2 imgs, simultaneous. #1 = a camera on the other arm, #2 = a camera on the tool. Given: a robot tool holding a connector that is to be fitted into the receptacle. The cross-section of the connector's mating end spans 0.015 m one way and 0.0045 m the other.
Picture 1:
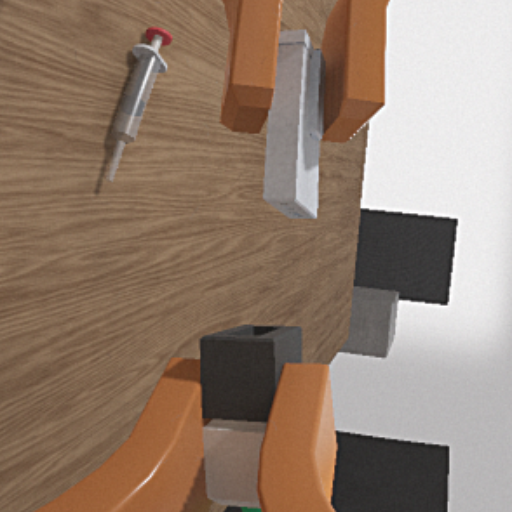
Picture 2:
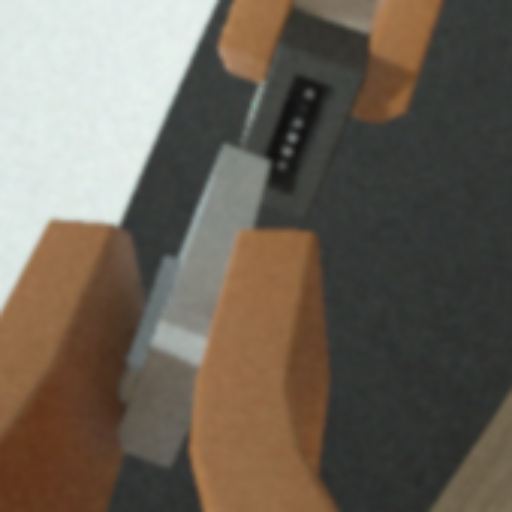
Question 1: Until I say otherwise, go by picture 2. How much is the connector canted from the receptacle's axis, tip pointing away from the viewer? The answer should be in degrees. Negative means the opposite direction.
-3
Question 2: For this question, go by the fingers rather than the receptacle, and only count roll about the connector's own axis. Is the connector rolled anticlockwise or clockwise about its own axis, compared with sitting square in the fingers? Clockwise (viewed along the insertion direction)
clockwise
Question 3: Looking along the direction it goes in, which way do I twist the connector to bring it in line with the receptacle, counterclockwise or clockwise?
Twist it 3° counterclockwise.
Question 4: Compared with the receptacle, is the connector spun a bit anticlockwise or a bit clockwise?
clockwise
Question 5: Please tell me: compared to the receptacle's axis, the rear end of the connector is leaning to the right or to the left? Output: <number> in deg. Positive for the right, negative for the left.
-1
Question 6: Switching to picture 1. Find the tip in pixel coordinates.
(292, 210)
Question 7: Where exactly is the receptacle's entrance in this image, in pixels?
(256, 330)
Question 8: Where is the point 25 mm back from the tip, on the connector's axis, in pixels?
(300, 55)
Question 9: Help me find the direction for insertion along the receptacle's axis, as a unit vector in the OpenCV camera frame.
[0.00, 0.99, -0.12]
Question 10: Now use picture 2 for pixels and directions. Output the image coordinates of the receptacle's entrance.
(293, 137)
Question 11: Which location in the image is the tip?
(223, 209)
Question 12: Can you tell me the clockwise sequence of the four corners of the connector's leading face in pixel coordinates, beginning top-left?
(225, 141), (270, 160), (222, 270), (180, 254)
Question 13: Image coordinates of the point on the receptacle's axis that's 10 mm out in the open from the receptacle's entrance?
(283, 184)
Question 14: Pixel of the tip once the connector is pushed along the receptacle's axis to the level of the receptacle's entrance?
(249, 122)
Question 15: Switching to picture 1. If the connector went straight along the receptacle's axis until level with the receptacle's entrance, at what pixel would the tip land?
(291, 331)
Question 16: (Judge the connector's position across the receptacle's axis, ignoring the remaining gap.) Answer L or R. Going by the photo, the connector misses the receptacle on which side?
R
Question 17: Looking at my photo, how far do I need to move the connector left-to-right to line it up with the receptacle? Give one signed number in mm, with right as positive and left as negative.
-5 mm
